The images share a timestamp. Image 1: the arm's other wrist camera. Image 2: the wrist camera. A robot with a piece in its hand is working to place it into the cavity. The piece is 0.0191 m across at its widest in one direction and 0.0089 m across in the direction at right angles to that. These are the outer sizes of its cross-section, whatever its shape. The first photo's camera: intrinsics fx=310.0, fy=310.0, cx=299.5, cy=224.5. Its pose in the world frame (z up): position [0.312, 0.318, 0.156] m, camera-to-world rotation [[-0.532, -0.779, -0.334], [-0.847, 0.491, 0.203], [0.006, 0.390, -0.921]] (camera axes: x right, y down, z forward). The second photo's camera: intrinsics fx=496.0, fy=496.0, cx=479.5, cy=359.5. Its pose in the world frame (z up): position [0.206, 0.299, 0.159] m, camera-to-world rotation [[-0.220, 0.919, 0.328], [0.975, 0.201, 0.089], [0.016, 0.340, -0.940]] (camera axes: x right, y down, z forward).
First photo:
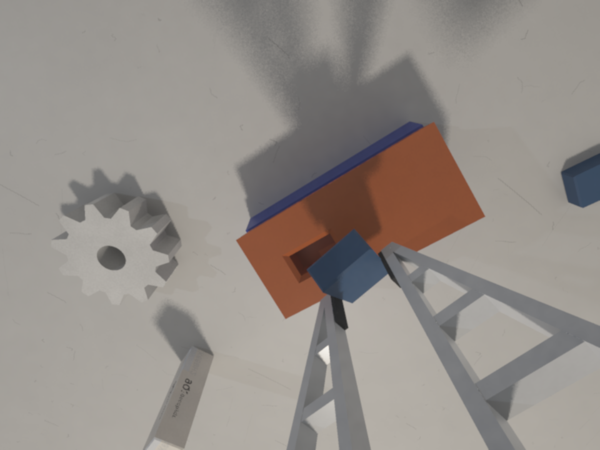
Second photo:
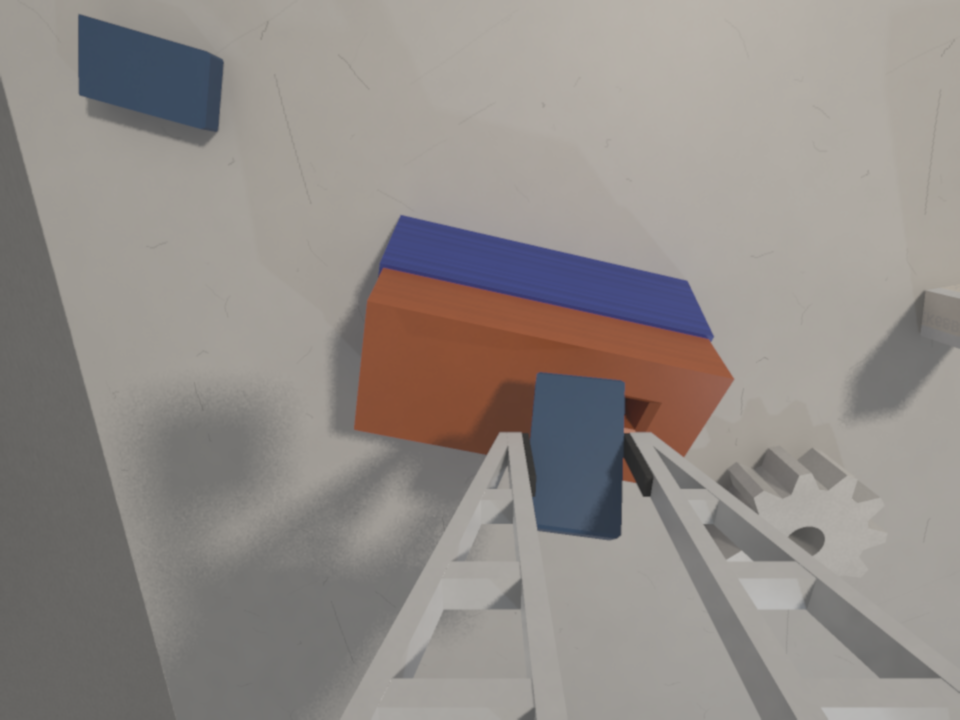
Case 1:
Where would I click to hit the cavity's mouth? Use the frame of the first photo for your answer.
[314, 256]

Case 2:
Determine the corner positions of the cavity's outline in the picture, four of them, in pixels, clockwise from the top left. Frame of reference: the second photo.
[576, 391], [651, 407], [636, 435], [564, 420]

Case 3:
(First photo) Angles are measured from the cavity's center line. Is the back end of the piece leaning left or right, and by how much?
Left, 18°

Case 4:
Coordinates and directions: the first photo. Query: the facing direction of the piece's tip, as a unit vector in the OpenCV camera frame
[0.42, 0.31, 0.85]

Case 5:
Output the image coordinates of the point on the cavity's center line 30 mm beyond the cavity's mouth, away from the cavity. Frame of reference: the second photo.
[631, 505]

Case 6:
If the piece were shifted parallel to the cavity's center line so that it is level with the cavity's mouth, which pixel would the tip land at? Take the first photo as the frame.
[362, 270]

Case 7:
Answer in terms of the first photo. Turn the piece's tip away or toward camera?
toward

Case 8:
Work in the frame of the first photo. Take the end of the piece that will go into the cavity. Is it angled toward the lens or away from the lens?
Away from the lens

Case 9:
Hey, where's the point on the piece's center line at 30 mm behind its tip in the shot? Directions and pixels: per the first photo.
[341, 261]

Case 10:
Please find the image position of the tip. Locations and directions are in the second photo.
[578, 381]

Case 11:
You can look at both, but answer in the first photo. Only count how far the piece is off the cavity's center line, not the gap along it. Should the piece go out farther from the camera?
No

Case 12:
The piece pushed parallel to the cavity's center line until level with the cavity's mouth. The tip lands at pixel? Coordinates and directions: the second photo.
[573, 357]

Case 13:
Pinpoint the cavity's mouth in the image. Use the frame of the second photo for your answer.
[607, 414]

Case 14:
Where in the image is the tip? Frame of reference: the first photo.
[364, 278]

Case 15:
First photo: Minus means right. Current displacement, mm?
-20.1 mm

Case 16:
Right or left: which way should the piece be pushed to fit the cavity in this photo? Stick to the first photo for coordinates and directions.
It should be pushed to the left.

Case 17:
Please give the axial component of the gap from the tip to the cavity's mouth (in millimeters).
9.9 mm

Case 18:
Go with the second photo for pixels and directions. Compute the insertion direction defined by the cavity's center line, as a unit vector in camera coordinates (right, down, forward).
[0.04, -0.56, 0.83]

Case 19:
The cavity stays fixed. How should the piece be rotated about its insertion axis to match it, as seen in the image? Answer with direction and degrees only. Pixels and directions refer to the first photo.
clockwise 13 degrees

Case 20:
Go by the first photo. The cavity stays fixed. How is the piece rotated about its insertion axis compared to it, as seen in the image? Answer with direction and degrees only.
counterclockwise 13 degrees
